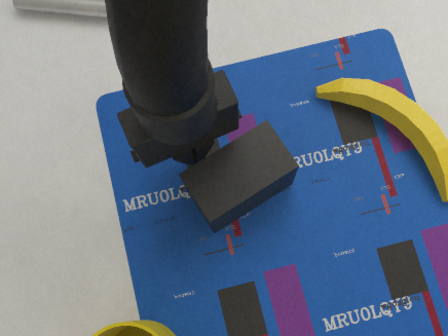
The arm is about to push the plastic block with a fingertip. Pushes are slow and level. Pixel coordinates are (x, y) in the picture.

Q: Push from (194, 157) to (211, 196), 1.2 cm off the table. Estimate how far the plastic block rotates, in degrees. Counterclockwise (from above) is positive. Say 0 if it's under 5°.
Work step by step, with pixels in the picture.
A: In the picture, it goes mostly down.
The center of mass is at (239, 179). Projected to the push's height, it's at (239, 185).
The push's line passes left of the center of mass.
Pushing down, left of the center of mass, turns it counterclockwise.
Answer: 32
